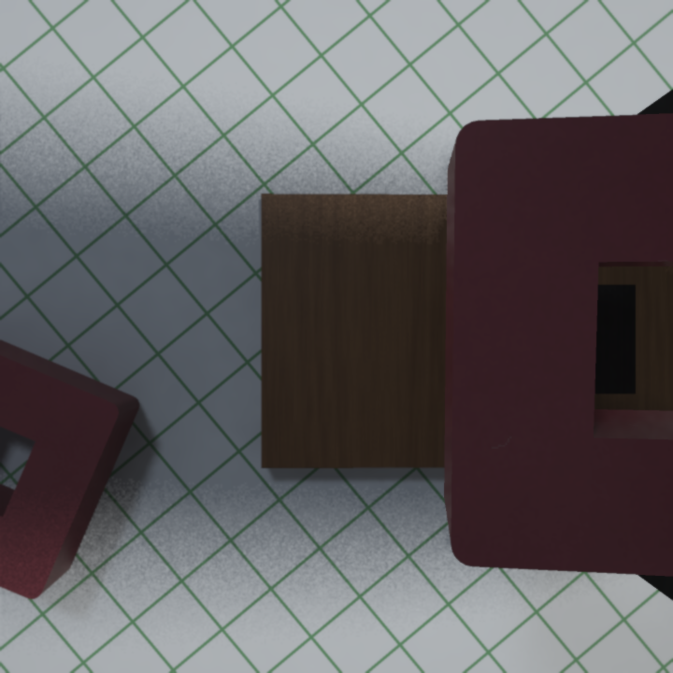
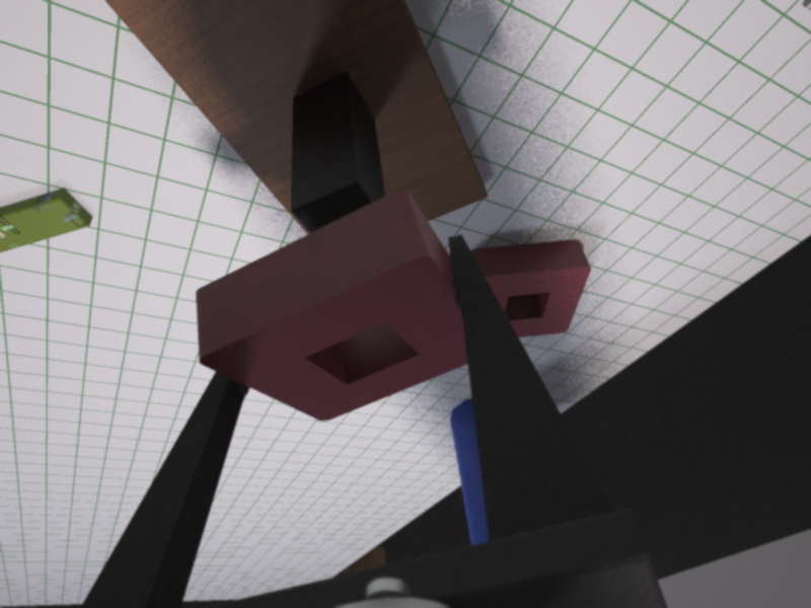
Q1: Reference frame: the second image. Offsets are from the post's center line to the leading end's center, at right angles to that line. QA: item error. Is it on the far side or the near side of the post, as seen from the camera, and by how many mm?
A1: Far side, 2 mm
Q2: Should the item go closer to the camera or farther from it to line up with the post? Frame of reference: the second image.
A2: Closer
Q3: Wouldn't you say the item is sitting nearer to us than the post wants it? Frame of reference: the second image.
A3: No
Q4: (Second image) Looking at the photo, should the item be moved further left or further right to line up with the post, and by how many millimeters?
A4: Further left, 1 mm
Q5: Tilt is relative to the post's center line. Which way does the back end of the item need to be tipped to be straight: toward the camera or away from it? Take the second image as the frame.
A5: The back end needs to be tipped toward the camera.
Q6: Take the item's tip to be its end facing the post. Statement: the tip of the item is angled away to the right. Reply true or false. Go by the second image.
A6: false
